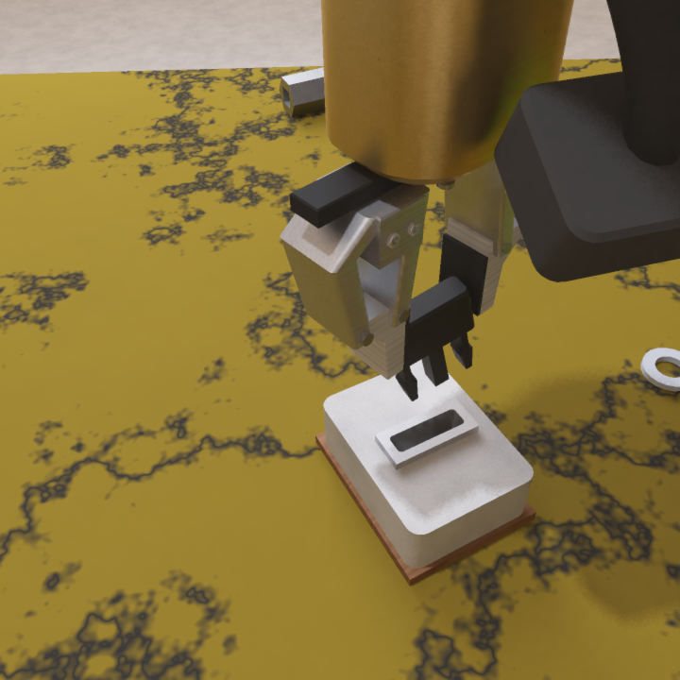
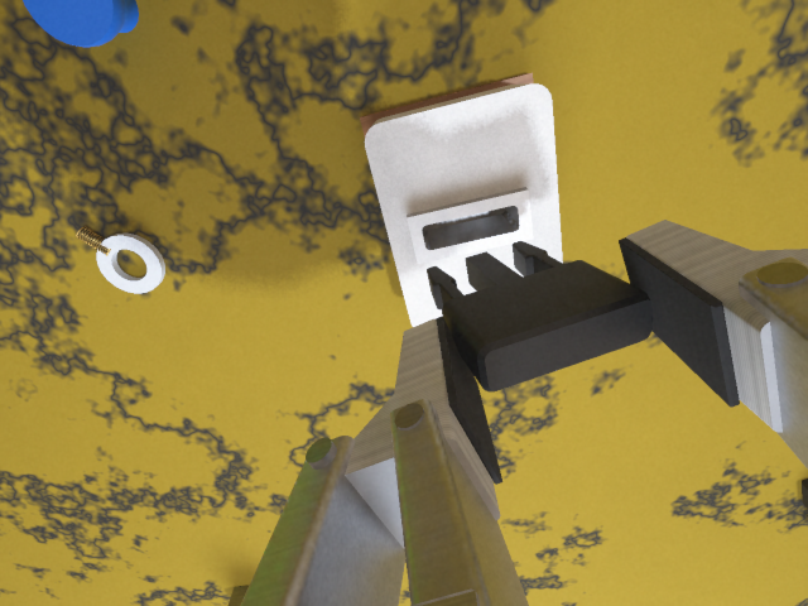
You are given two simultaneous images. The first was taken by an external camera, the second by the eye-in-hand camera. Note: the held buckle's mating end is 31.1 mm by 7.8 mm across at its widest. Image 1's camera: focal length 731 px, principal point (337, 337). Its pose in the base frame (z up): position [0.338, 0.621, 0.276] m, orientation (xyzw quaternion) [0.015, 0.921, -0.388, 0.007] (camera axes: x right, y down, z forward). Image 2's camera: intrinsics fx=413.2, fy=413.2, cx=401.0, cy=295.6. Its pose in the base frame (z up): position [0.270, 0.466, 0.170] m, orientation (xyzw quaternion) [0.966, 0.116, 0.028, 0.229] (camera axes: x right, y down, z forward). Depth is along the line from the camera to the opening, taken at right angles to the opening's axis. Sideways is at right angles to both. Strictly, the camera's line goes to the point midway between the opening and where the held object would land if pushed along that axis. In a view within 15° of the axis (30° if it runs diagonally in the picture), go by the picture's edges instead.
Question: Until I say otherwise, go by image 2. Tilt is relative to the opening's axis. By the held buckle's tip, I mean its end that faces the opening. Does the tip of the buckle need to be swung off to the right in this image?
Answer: Yes.
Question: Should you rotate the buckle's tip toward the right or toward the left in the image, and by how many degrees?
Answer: Toward the right, 13°
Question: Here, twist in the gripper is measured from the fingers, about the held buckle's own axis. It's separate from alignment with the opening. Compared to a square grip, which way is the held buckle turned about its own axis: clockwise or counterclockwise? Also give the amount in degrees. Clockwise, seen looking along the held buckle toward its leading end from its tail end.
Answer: Clockwise, 15°
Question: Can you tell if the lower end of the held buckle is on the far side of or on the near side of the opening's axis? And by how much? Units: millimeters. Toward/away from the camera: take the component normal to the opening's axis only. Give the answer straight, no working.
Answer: Far side, 0.1 mm
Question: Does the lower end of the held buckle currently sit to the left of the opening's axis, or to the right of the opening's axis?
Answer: Left
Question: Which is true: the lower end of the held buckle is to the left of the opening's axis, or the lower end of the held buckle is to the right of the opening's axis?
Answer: Left
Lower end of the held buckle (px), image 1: (437, 377)
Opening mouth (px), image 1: (427, 430)
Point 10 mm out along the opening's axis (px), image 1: (428, 414)
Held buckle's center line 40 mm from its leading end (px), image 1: (422, 311)
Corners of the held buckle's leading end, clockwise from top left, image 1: (401, 388), (461, 353), (472, 365), (412, 402)
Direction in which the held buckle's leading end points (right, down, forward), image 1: [0.23, 0.61, 0.76]
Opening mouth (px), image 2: (470, 228)
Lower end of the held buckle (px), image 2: (476, 267)
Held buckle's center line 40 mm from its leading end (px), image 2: (560, 336)
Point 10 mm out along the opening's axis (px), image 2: (475, 238)
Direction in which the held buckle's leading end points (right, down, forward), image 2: [-0.23, -0.39, 0.89]
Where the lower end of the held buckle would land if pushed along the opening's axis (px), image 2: (462, 232)
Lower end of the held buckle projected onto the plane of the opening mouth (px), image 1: (432, 425)
